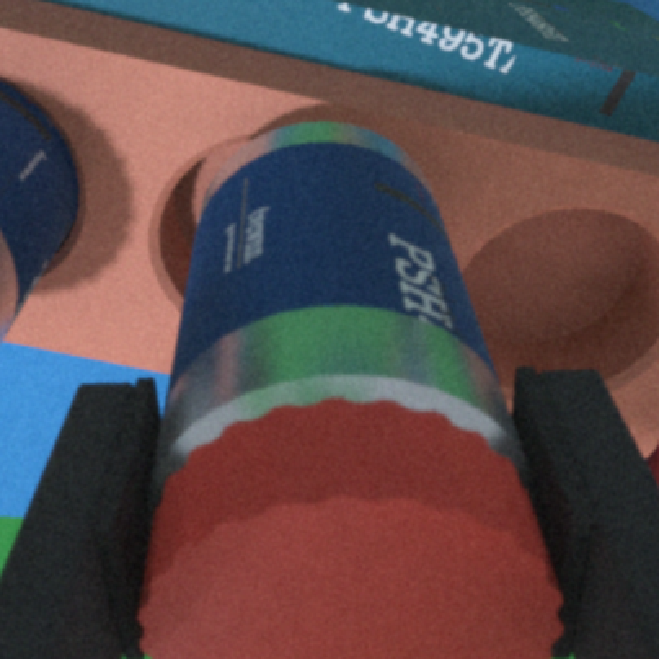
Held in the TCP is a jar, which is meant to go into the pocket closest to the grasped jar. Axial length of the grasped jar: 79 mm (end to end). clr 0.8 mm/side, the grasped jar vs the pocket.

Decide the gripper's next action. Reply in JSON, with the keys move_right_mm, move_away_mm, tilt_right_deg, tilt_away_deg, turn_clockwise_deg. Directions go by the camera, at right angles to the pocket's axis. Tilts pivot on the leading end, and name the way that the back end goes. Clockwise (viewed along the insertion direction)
{"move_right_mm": -8.8, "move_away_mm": 9.1, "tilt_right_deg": -2, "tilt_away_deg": -3, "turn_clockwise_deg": 0}

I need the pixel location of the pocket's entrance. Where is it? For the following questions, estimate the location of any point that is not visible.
(270, 249)

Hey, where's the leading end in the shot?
(317, 227)

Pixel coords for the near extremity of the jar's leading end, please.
(324, 128)

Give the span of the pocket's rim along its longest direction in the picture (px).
227 px

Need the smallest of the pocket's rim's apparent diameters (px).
199 px

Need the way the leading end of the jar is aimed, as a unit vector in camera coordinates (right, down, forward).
[0.01, -0.53, 0.85]

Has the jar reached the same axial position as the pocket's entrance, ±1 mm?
No

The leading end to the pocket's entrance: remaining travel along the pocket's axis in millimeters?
7 mm

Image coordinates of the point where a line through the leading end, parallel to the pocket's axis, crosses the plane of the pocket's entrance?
(317, 210)

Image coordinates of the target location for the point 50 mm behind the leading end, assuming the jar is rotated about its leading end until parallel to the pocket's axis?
(320, 404)
